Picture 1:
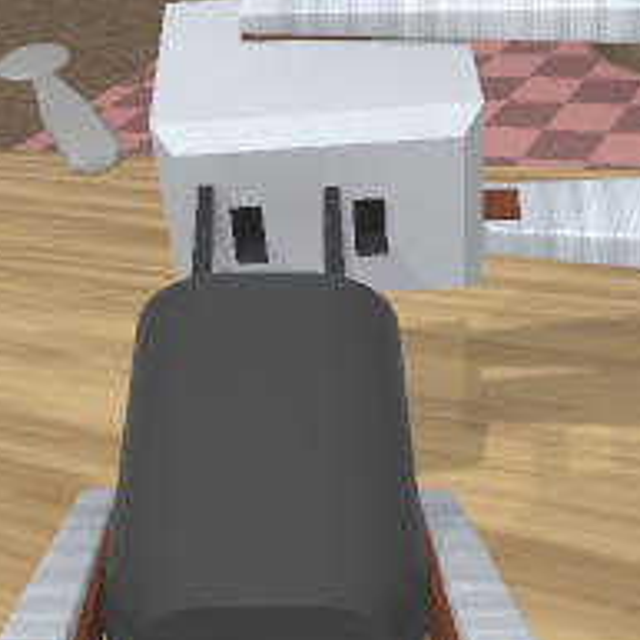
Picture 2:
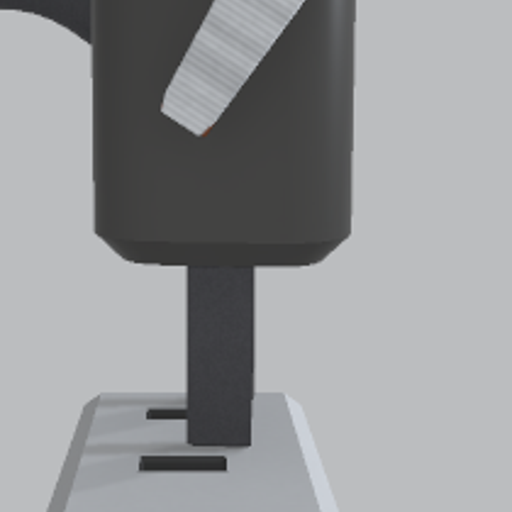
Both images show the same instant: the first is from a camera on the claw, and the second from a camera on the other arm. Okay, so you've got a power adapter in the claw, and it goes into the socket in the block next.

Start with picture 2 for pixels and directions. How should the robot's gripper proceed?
Turn the power adapter 5° counterclockwise, as seen from its tail end. Move the power adapter 4 mm left and 4 mm closer to the camera. Then slide it straight in.
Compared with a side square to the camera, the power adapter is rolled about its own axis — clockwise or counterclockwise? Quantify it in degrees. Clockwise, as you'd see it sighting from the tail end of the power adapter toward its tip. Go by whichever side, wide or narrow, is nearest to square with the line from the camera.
Clockwise, 3°
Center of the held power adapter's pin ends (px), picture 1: [268, 206]
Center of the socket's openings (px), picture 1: [309, 231]
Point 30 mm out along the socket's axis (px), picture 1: [319, 495]
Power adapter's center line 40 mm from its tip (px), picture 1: [266, 592]
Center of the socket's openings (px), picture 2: [183, 436]
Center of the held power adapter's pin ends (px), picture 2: [222, 420]
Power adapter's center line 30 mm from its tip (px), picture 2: [223, 136]
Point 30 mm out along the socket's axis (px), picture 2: [183, 140]
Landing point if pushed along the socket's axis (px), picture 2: [222, 422]
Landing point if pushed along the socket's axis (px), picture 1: [268, 205]
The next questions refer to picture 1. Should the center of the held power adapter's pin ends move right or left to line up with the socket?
Right
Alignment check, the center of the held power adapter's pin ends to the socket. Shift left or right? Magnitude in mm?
Right, 4 mm
